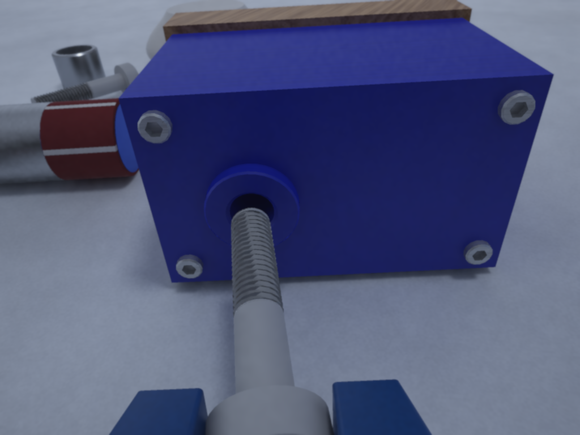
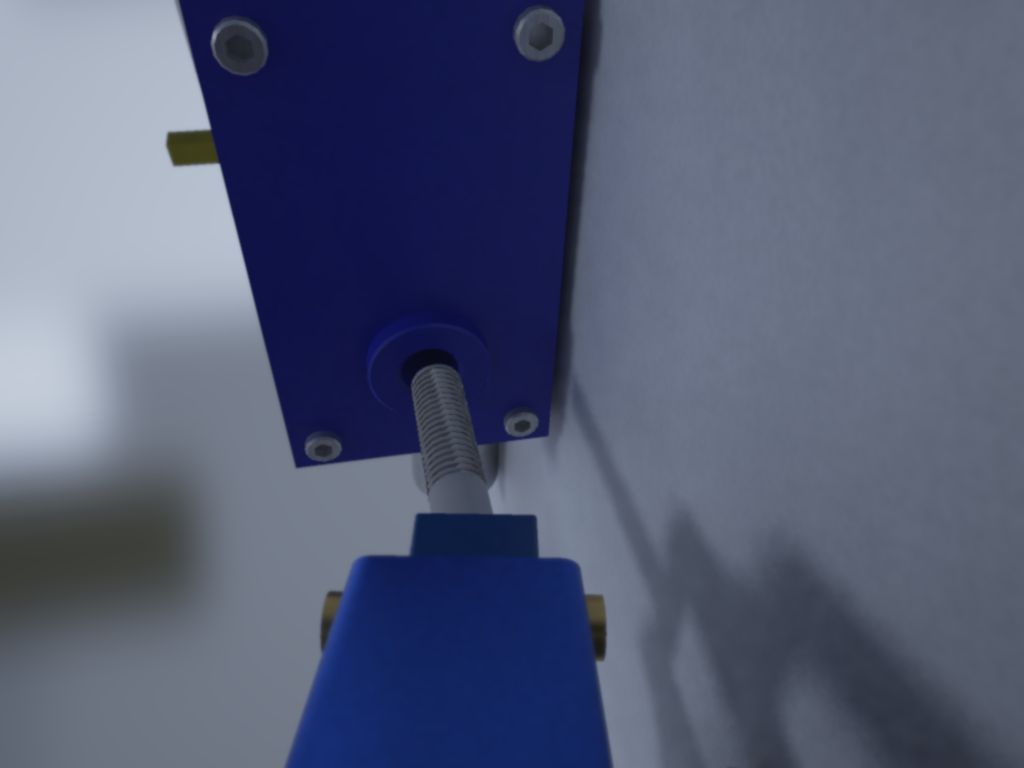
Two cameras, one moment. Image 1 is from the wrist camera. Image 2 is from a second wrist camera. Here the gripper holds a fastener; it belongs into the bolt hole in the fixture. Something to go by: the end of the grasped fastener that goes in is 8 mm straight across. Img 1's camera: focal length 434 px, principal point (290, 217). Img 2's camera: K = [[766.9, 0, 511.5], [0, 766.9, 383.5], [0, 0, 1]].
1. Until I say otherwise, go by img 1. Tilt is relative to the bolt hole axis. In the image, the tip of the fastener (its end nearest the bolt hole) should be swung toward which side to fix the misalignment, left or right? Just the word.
right
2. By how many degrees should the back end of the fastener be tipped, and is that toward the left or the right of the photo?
6°, toward the left.
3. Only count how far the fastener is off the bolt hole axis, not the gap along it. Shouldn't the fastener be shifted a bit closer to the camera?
Yes
